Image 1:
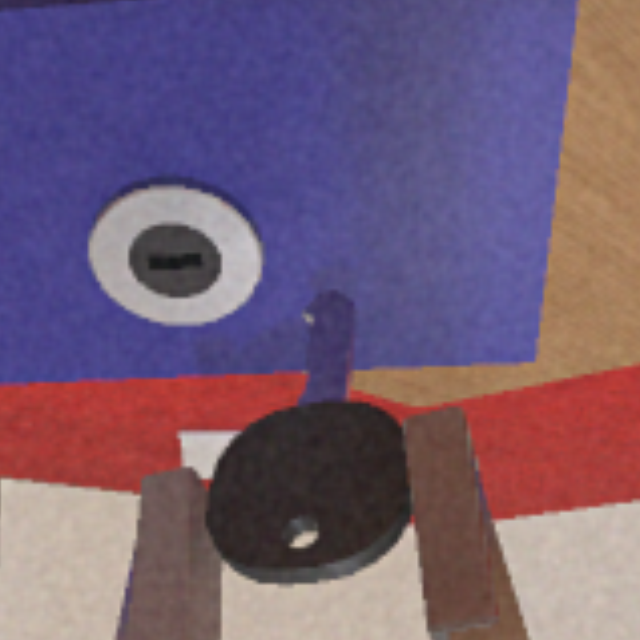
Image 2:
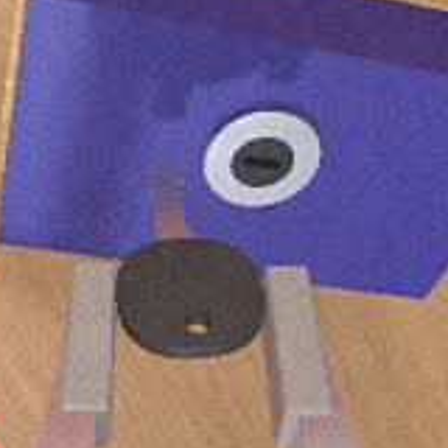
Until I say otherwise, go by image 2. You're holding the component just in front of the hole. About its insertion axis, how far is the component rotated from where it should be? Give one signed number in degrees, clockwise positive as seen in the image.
-12°
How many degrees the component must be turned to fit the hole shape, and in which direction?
12° clockwise
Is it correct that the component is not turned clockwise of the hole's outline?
Yes
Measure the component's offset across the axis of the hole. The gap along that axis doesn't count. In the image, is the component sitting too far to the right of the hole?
No
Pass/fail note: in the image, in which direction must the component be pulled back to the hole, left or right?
Right
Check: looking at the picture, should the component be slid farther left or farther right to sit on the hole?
Farther right
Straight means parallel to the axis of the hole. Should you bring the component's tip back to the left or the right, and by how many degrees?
The right, 4°
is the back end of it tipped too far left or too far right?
right
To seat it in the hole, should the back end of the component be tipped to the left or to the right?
left
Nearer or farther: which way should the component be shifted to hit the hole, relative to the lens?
Farther
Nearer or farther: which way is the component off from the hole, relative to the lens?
Nearer
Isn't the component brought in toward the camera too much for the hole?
Yes
